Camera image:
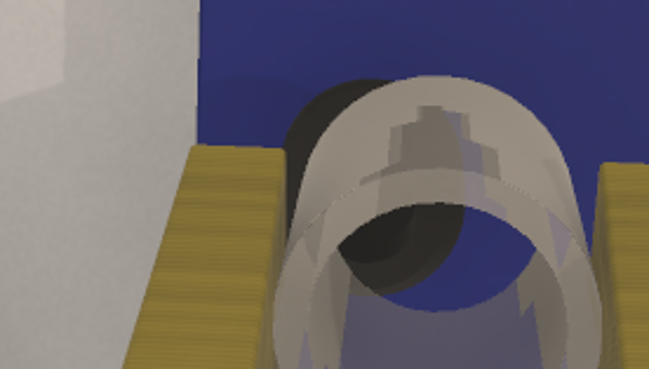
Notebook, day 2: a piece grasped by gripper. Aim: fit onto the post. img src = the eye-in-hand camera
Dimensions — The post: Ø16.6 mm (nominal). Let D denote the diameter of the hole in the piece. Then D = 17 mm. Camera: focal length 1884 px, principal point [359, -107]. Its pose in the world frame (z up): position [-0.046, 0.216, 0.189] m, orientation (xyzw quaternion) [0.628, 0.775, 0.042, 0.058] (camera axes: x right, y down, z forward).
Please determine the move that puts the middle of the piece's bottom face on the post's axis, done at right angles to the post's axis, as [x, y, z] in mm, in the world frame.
[4.4, -5.0, 0.0]
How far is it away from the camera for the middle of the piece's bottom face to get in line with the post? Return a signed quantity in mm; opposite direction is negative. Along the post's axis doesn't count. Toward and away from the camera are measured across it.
4
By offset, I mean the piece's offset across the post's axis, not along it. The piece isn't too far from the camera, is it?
No, it isn't.
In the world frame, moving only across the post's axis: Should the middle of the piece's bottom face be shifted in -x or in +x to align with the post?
+x
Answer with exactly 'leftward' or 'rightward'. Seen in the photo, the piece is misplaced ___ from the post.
rightward
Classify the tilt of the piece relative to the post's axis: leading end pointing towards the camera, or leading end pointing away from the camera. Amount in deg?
0°
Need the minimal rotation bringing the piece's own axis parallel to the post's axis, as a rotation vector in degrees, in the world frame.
[0, 0, 0]
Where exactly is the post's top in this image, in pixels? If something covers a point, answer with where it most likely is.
[366, 215]
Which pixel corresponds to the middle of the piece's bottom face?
[436, 208]
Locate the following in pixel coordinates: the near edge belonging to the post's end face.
[369, 139]
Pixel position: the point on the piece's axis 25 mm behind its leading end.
[437, 325]
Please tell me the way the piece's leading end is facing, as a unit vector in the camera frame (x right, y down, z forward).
[0.04, -0.14, 0.99]
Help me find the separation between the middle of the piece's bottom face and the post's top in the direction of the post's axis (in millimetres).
8 mm
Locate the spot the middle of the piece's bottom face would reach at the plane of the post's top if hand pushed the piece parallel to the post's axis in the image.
[436, 178]
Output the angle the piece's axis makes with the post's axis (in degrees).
0°
